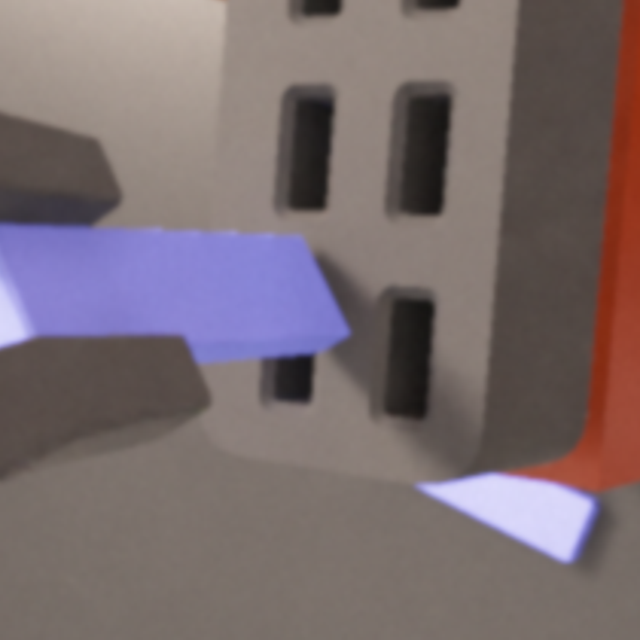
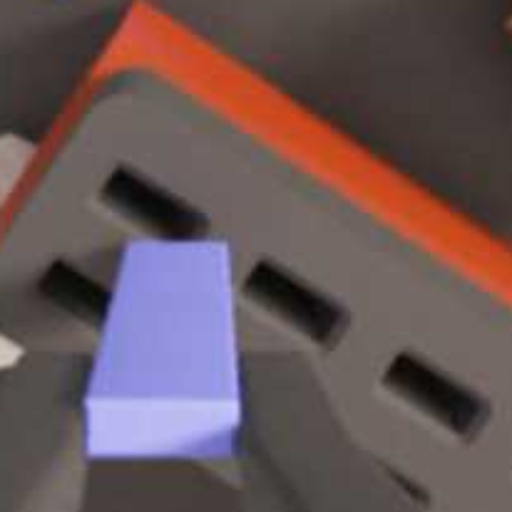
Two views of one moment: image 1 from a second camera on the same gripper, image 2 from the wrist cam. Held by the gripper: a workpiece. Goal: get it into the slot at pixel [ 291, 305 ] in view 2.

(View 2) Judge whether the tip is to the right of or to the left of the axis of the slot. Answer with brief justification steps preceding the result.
Tip at (176, 259), slot at (291, 305)
Gap along the axis ≈ 1.5 mm
Pushed straight in, it lands at (176, 256)
Its miss has a component of 104.0 px to the left
Scale that way ≈ 6.22 px/mm
Offset = 104.0 / 6.22 = 16.7 mm
Answer: Left
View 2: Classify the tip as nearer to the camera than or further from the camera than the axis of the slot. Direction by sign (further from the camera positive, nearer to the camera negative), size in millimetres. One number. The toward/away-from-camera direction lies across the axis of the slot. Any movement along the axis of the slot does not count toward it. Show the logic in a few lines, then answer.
View 2: tip at (176, 259), slot at (291, 305)
View 1: tip at (311, 294), slot at (305, 152)
Let g be the gap along the axis, d the offset away from view 2's camera, and s the offset to the right in view 2
s ≈ -16.7 mm
In view 2 it looks -12.4 mm out along the axis: 0.32 g + 0.94 d + 0.13 s = -12.4
In view 1 it looks -5.1 mm out along the axis: 0.51 g - 0.51 d + 0.69 s = -5.1
Solving: g = 1.3 mm, d = -11.3 mm
Answer: -11.3
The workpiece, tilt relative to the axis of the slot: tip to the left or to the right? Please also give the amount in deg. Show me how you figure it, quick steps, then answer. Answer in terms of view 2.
Tip at (176, 259)
50 mm back along its center line: (165, 372)
If it were straight, that would be at (179, 379)
The difference has a component of 11.8 px to the left
At about 8.66 px/mm, that's 11.8 / 8.66 = 1.4 mm
Its tail end leans asin(1.4 / 50) = 2° that way, so its tip points to the right
Answer: Right, 2°
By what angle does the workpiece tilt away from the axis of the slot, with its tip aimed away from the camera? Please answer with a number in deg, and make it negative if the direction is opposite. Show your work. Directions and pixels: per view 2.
Tip at (176, 259)
50 mm back along its center line: (165, 372)
If it were straight, that would be at (179, 379)
The difference has a component of 9.2 px nearer to the camera
At about 8.49 px/mm, that's 9.2 / 8.49 = 1.1 mm
Its tail end leans asin(1.1 / 50) = 1° that way, so its tip points further from the camera
Answer: 1
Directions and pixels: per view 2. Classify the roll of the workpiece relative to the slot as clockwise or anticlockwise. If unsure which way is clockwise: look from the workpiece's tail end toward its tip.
Anticlockwise
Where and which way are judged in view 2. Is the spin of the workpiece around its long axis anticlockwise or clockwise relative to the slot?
Anticlockwise
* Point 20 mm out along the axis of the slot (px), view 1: (229, 137)
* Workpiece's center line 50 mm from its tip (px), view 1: (90, 299)
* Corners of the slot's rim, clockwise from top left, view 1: (290, 94), (330, 93), (321, 211), (281, 210)
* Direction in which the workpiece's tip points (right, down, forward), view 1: [0.60, -0.03, 0.80]
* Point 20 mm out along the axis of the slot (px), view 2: (306, 350)
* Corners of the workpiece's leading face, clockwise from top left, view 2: (130, 244), (222, 245), (221, 273), (130, 272)
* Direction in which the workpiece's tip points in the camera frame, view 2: [-0.01, -0.01, 1.00]
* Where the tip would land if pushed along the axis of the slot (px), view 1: (316, 294)
